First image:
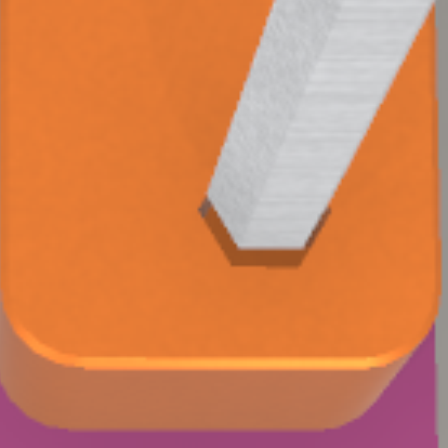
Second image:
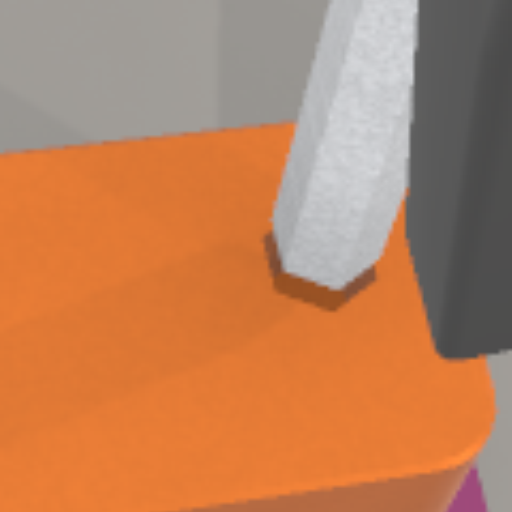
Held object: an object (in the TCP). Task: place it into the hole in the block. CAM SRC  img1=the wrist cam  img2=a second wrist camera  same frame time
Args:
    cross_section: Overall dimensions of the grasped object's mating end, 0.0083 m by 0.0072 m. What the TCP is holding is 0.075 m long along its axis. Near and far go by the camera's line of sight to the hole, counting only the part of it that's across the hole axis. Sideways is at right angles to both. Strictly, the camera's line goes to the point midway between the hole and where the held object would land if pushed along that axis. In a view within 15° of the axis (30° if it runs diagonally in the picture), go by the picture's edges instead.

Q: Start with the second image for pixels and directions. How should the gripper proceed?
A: It's lined up and straight, so slide it straight in.
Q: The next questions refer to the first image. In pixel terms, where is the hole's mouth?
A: (264, 210)
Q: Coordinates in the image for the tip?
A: (268, 197)
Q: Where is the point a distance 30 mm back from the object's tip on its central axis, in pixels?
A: (344, 24)
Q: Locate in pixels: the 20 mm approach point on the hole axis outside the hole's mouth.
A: (308, 106)
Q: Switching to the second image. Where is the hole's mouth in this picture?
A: (319, 258)
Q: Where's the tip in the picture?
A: (324, 242)
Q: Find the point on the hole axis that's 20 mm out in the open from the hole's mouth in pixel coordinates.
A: (366, 113)
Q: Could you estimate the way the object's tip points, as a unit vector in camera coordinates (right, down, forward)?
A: [-0.18, 0.33, 0.93]
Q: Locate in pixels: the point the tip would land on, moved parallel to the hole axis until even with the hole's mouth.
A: (319, 259)
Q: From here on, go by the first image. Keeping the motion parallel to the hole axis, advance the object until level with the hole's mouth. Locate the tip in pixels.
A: (263, 209)
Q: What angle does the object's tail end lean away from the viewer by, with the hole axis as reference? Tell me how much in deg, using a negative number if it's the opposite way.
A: 0
